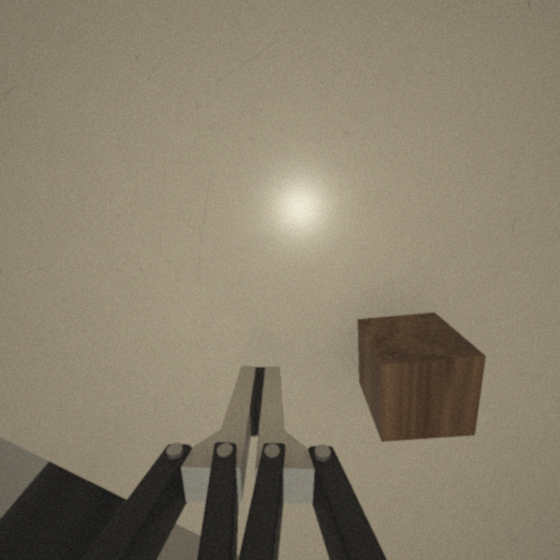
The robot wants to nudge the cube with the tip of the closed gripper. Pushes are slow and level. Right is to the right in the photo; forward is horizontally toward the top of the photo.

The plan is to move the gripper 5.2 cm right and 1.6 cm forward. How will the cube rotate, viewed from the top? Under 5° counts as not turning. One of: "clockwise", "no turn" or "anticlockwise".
clockwise

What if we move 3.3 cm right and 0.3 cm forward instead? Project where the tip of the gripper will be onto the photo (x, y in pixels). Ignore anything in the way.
[332, 373]

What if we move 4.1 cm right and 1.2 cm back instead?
[348, 401]

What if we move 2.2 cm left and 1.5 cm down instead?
[220, 360]

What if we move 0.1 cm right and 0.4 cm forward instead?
[262, 372]

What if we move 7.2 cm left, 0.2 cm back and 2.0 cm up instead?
[78, 413]

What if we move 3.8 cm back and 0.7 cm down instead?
[263, 430]
